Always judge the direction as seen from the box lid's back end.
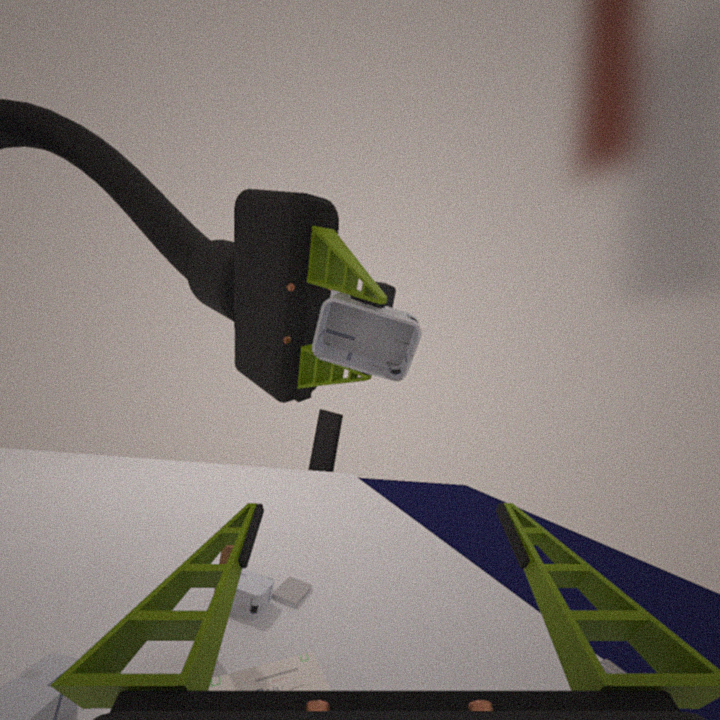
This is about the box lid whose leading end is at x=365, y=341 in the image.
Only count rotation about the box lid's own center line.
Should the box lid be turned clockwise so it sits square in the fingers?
Yes
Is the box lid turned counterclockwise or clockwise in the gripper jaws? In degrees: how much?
Counterclockwise, 6.3°
